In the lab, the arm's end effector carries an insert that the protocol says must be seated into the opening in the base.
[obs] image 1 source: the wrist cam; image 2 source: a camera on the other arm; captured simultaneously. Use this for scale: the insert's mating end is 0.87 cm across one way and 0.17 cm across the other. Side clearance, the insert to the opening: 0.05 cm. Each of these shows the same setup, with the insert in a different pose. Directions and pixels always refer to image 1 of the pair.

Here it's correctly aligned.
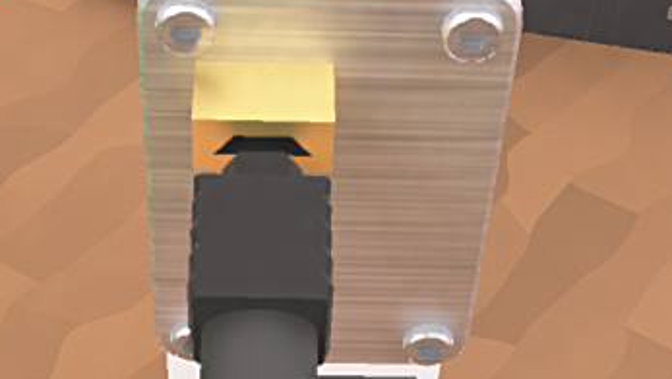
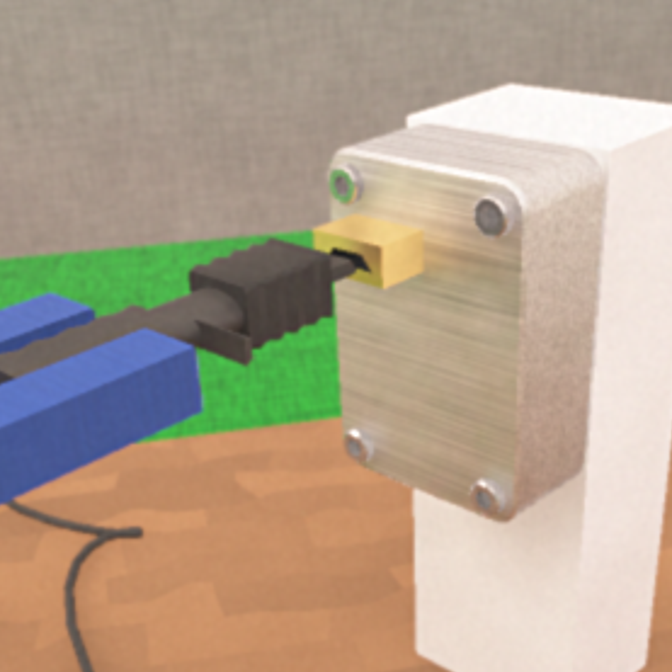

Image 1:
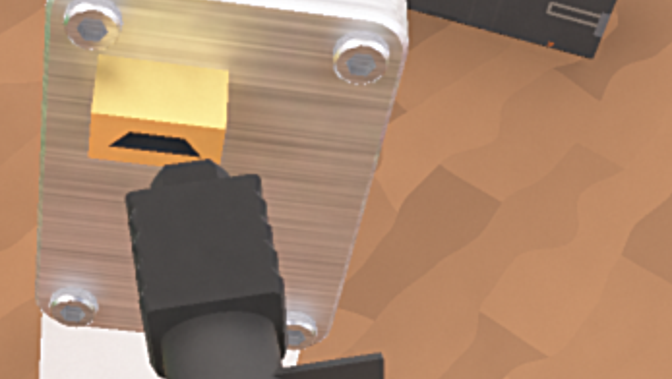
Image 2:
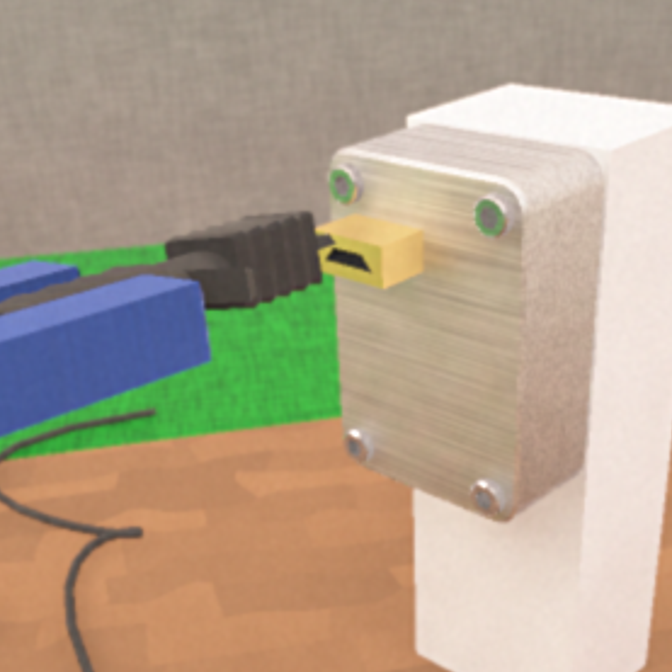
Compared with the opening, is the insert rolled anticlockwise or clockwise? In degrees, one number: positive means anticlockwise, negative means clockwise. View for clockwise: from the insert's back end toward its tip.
12
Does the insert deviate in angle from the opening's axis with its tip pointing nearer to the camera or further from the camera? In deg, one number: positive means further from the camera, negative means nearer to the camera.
5
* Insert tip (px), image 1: (187, 166)
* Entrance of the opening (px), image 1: (156, 143)

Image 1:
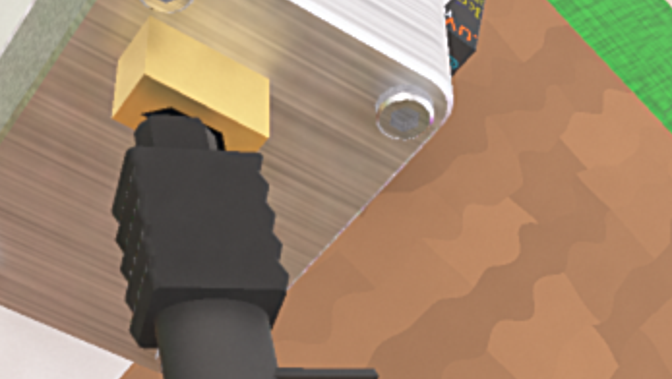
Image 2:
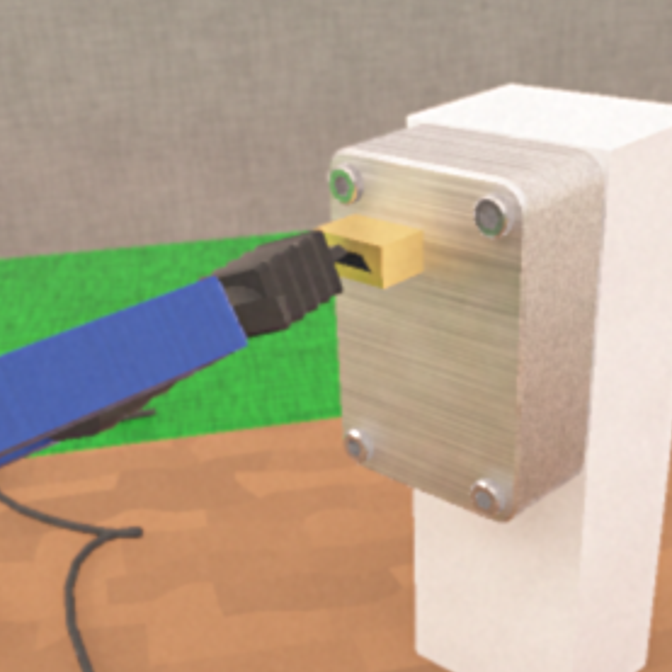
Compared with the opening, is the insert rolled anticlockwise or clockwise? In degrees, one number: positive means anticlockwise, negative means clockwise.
19
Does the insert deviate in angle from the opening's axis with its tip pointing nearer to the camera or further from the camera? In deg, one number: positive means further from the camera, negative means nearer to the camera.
-7
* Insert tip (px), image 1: (174, 120)
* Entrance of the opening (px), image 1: (190, 128)
